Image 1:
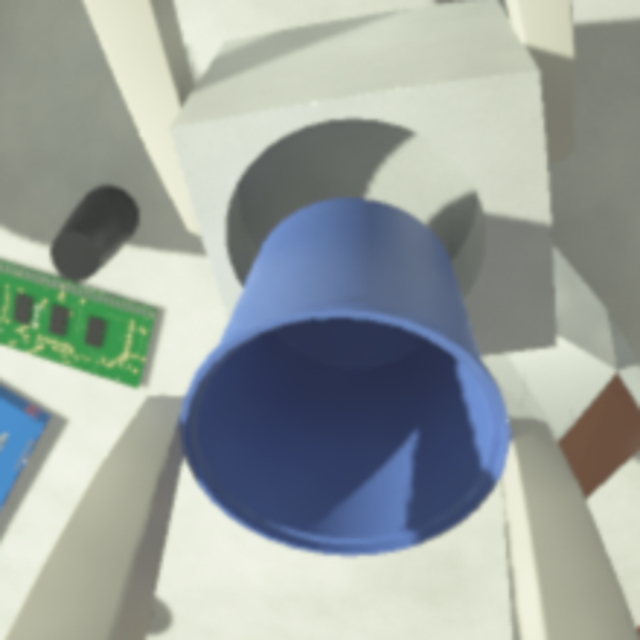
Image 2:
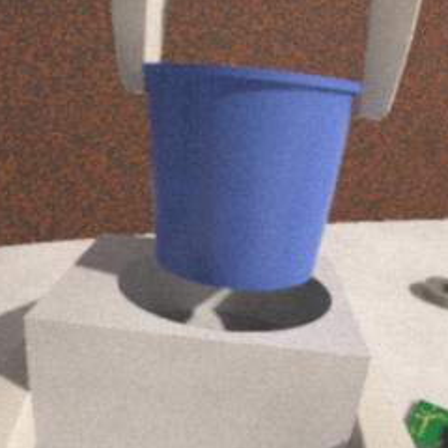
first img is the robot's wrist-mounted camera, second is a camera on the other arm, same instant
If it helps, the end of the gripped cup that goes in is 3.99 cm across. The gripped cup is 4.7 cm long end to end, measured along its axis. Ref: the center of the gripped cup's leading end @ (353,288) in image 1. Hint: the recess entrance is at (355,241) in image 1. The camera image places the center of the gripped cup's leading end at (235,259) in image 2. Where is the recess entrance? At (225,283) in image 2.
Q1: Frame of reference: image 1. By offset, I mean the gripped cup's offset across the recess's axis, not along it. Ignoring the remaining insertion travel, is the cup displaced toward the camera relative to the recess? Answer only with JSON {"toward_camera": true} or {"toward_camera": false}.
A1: {"toward_camera": false}

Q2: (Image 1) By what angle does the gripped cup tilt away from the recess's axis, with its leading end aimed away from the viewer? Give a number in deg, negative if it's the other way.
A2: 1

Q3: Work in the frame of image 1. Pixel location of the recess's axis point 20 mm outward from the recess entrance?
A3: (351,297)

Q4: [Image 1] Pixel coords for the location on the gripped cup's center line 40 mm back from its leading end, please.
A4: (345,421)

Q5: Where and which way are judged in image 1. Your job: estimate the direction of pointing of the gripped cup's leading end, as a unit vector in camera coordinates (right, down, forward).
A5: [0.06, -0.59, 0.81]

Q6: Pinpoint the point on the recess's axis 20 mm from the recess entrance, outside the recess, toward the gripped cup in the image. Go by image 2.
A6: (233,201)

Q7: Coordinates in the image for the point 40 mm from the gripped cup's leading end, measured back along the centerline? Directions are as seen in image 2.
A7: (250,98)

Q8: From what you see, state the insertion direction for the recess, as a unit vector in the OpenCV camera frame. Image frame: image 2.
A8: [-0.07, 0.92, 0.39]

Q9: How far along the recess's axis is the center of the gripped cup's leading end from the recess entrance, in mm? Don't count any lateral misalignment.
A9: 3.5 mm

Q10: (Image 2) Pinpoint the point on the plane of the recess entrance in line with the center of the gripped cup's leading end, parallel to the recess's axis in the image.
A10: (233,272)

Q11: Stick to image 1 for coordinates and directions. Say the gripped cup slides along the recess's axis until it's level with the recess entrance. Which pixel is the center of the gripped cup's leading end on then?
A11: (354,279)

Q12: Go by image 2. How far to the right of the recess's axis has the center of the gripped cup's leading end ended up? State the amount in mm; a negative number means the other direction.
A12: 1.7

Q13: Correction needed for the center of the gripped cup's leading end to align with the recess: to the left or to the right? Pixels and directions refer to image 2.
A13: left
